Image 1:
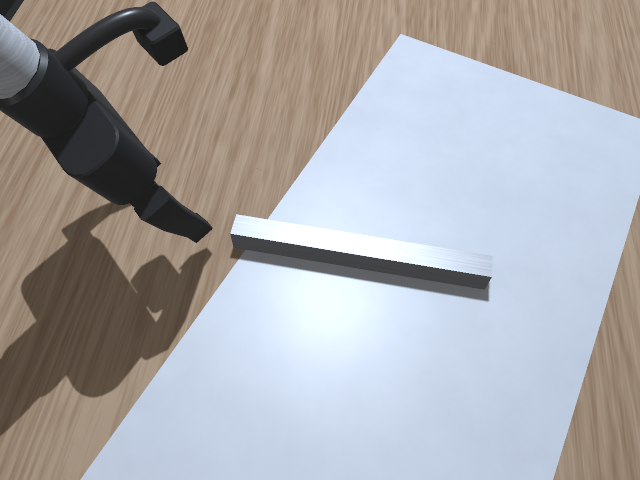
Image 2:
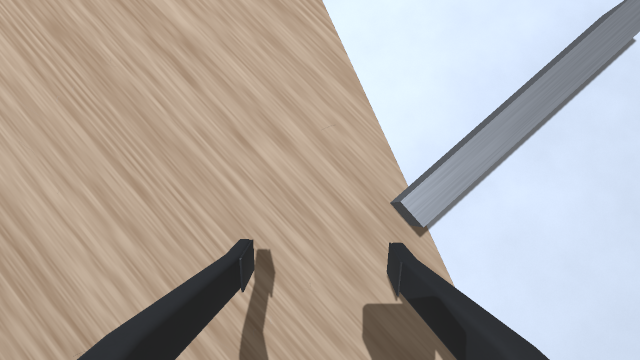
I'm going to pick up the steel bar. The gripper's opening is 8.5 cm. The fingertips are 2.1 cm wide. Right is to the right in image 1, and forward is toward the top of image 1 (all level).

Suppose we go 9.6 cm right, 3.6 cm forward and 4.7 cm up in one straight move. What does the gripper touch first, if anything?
Nothing
